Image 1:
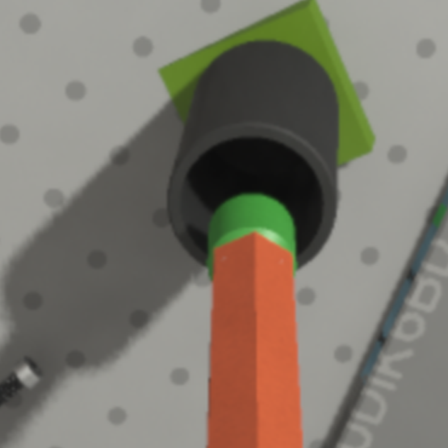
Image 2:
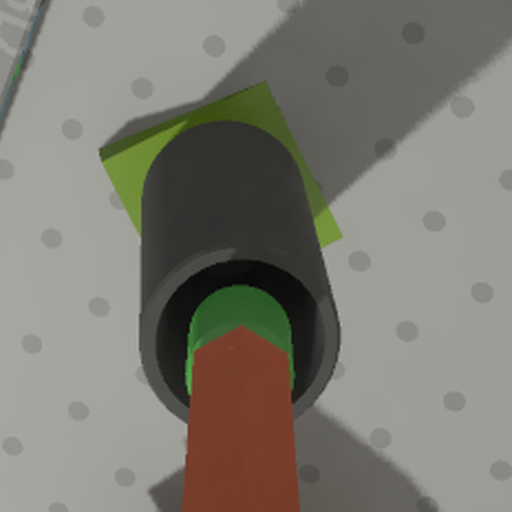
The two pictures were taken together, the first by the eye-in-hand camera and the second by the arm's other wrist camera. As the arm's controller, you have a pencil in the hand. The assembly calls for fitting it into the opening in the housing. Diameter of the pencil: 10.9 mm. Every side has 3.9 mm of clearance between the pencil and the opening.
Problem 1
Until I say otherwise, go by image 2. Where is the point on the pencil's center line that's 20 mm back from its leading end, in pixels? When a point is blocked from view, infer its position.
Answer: x=240, y=422
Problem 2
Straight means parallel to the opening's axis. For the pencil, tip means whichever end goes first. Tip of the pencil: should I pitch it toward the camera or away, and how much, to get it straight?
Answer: Toward, 5°
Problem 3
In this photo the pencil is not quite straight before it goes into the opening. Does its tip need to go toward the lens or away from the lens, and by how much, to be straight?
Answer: Toward the lens, 5°
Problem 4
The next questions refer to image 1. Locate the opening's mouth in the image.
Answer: x=251, y=204
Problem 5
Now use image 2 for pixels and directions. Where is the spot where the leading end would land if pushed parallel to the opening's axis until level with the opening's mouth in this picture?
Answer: x=238, y=321
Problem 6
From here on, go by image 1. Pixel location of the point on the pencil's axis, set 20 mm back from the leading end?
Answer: x=252, y=307
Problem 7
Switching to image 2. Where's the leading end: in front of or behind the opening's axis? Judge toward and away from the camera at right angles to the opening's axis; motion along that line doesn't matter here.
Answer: in front
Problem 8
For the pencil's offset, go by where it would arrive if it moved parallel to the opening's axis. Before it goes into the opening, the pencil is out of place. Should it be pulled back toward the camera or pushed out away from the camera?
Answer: Pushed out
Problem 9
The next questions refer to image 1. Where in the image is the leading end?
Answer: x=251, y=229
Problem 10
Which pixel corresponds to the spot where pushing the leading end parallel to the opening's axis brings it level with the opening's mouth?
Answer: x=252, y=221
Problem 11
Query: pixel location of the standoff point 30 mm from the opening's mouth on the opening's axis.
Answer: x=237, y=303
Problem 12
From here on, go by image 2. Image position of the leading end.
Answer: x=240, y=332
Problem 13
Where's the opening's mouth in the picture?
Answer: x=240, y=341
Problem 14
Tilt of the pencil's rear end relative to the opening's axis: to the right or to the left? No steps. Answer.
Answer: left
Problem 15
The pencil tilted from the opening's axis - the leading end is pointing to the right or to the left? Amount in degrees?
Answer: right, 3 degrees
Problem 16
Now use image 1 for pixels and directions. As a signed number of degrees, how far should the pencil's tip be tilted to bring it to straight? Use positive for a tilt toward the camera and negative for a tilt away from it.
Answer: -4°
